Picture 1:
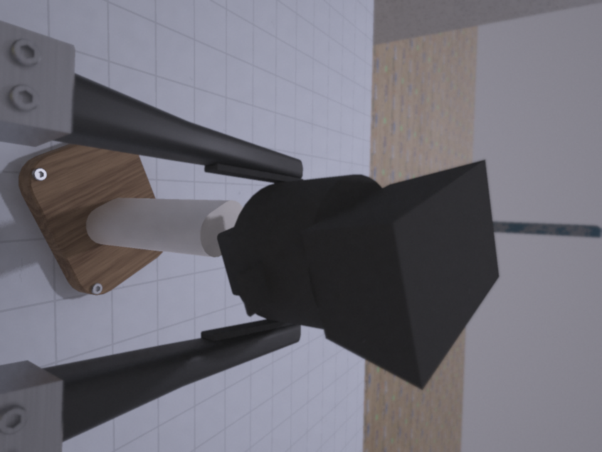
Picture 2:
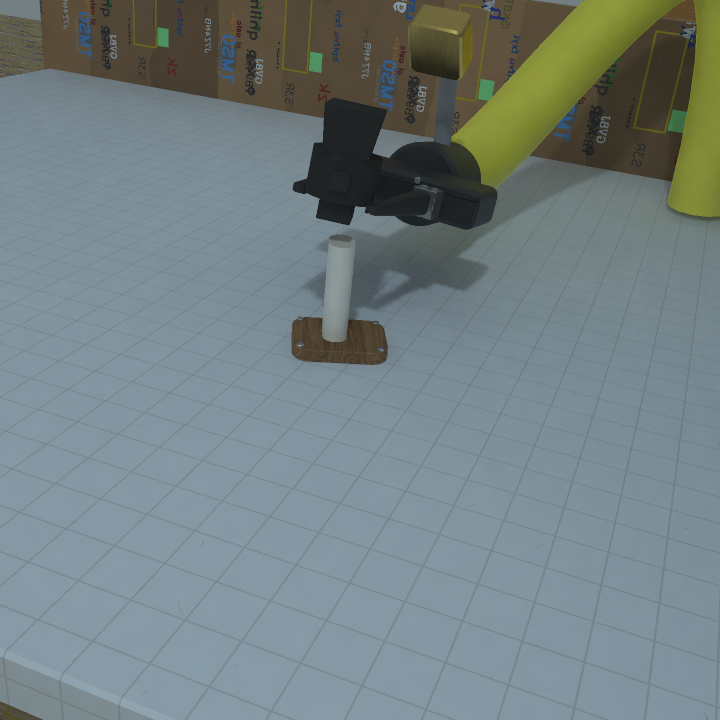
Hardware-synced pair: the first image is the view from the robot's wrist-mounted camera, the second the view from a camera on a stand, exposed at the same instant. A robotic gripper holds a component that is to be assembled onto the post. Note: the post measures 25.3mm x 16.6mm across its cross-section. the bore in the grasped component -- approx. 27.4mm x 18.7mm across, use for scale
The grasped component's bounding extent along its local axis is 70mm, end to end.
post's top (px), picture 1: (224, 228)
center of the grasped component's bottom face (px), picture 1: (256, 249)
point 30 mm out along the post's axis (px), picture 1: (294, 232)
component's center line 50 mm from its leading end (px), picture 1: (384, 253)
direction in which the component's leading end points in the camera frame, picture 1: [-0.76, 0.02, 0.65]
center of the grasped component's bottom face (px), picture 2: (334, 217)
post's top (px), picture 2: (342, 241)
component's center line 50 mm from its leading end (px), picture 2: (350, 139)
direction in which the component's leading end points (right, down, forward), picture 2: [-0.21, 0.92, 0.34]
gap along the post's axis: 14.7 mm
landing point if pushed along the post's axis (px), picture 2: (332, 239)
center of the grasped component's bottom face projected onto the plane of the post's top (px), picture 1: (224, 246)
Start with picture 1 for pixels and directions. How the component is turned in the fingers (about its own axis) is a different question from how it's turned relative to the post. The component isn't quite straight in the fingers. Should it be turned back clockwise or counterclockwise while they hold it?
It should be turned back clockwise, 21 degrees.
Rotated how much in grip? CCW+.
+21°
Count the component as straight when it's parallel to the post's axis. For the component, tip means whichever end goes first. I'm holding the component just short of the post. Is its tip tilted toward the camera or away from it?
Away from the camera.
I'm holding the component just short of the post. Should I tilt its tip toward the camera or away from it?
Toward the camera.
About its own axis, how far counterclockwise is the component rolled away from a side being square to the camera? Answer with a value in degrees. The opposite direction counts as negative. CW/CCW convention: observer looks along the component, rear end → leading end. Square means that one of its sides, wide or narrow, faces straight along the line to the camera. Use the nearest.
23
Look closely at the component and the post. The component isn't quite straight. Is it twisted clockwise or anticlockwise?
clockwise
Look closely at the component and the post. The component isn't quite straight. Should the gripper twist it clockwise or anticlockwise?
anticlockwise
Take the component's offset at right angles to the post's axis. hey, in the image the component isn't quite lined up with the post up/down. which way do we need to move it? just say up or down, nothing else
up
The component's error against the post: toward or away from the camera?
Away
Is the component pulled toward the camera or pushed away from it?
pushed
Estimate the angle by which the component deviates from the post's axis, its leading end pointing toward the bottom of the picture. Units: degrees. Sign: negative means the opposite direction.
3
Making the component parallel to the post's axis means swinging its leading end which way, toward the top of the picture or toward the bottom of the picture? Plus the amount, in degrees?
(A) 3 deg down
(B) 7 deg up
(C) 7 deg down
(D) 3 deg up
D
